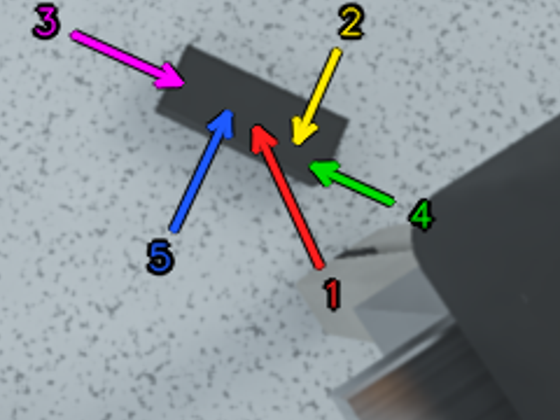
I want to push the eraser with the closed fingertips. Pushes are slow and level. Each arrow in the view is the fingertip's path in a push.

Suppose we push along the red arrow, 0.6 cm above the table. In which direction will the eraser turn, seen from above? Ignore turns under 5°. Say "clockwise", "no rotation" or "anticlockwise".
anticlockwise
